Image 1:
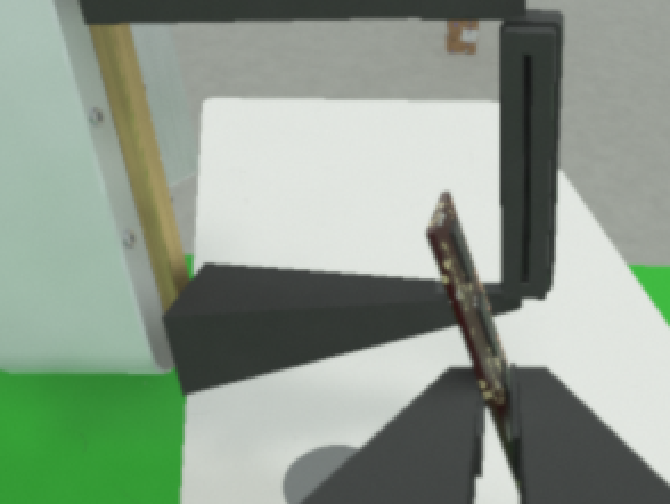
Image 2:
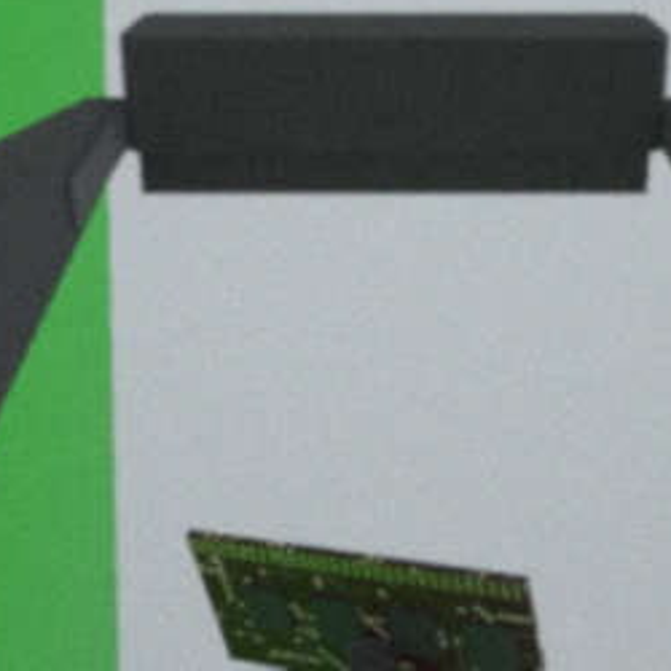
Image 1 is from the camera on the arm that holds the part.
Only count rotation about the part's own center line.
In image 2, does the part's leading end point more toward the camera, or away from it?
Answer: Toward
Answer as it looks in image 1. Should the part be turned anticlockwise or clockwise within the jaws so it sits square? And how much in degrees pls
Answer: Clockwise, 18°
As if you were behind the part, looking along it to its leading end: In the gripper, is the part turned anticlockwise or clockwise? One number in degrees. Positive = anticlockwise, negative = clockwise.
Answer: 18
